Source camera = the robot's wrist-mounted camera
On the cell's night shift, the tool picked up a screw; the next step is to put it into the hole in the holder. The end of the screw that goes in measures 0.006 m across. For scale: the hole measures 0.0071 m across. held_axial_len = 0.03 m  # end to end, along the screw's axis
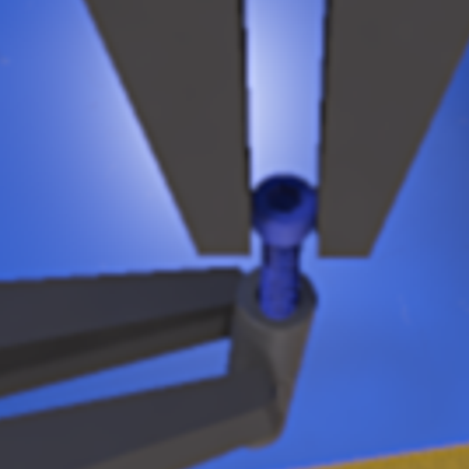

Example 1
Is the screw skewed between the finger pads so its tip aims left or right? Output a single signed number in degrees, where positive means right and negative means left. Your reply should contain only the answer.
-2
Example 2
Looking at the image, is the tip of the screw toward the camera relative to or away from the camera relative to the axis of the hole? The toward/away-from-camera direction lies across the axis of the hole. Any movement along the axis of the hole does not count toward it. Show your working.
Tip at (278, 303), hole at (277, 295)
Gap along the axis ≈ 0.6 mm
Pushed straight in, it lands at (278, 305)
Its miss has a component of 9.8 px toward the camera
Scale that way ≈ 5.38 px/mm
Offset = 9.8 / 5.38 = 1.8 mm
So: Toward
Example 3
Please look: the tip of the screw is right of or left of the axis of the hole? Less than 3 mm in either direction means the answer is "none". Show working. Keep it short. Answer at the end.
Tip at (278, 303), hole at (277, 295)
Gap along the axis ≈ 0.6 mm
Pushed straight in, it lands at (278, 305)
Its miss has a component of 2.3 px right
Scale that way ≈ 6.32 px/mm
Offset = 2.3 / 6.32 = 0.4 mm
So: none
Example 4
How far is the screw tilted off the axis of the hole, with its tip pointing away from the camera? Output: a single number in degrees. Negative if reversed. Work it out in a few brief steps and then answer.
Tip at (278, 303)
20 mm back along its center line: (282, 236)
If it were straight, that would be at (293, 232)
The difference has a component of 6.4 px toward the camera
At about 5.76 px/mm, that's 6.4 / 5.76 = 1.1 mm
Its back end leans asin(1.1 / 20) = 3° that way, so its tip points away from the camera
So: 3
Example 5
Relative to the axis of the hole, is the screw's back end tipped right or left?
Left
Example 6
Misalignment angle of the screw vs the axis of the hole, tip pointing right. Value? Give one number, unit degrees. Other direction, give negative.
4
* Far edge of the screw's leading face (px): (281, 287)
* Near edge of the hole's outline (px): (274, 314)
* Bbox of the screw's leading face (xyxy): [260, 287, 297, 319]
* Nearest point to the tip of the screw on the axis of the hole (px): (278, 293)
